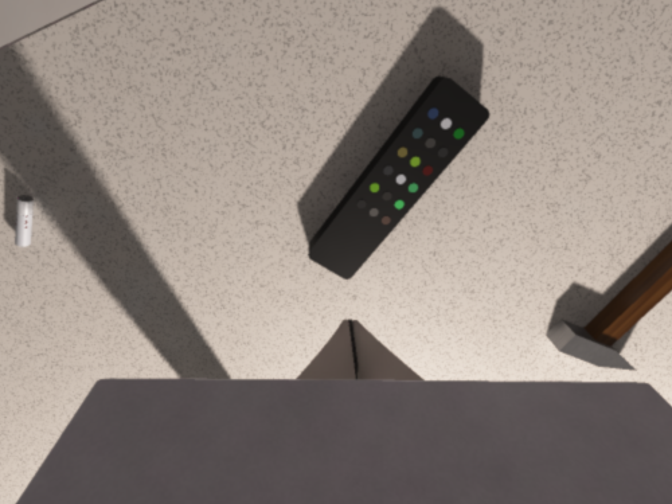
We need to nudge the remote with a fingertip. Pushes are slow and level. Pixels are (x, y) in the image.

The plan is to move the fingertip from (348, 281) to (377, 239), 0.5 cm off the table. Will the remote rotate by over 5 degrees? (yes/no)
no
